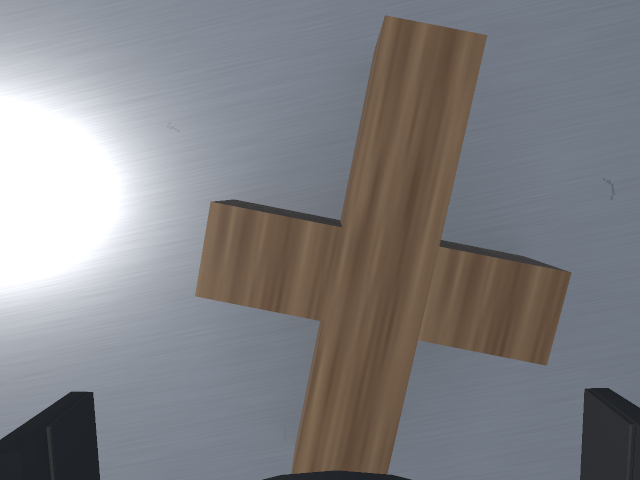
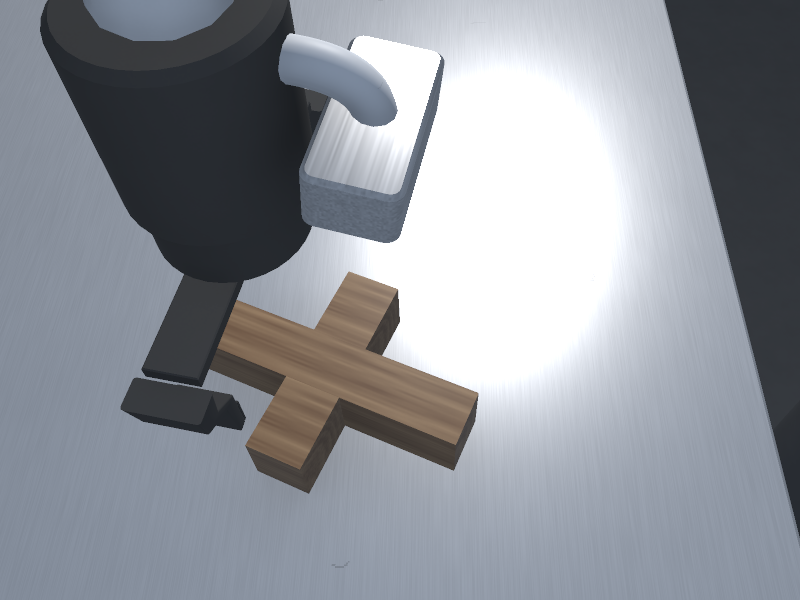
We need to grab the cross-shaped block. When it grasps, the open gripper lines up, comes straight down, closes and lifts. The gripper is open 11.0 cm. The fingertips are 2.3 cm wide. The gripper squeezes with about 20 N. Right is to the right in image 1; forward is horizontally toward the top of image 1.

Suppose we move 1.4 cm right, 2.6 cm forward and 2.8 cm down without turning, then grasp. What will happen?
It's held firmly, and lifts cleanly.
